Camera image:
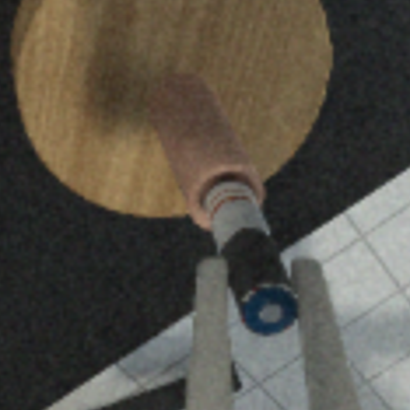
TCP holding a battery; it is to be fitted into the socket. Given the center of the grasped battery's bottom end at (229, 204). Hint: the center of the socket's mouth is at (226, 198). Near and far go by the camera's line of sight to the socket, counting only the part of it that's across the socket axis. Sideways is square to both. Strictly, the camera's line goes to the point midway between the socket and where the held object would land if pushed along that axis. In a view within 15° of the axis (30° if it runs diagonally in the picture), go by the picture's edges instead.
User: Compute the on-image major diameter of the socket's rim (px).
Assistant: 54 px

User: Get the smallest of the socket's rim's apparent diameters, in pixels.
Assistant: 44 px

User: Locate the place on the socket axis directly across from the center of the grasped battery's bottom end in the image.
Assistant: (229, 205)

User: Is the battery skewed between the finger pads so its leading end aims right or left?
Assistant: Left

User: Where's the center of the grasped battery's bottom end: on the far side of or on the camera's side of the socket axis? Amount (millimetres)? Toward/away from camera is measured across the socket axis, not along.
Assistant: 0 mm

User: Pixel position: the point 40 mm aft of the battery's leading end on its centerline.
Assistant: (266, 299)

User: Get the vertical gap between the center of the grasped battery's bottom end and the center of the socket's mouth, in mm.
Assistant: 3 mm

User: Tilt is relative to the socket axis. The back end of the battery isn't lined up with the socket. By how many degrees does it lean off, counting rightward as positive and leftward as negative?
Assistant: -2°

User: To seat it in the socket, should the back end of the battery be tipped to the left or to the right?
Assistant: right

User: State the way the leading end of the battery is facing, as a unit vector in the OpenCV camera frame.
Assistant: [-0.15, -0.49, 0.86]

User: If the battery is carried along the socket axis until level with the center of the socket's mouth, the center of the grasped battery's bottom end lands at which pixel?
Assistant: (226, 197)

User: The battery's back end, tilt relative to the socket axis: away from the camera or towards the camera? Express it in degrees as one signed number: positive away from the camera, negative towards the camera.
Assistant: -10

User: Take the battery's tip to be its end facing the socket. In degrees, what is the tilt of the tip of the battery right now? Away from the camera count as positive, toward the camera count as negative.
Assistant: +10°

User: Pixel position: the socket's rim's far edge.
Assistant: (235, 218)
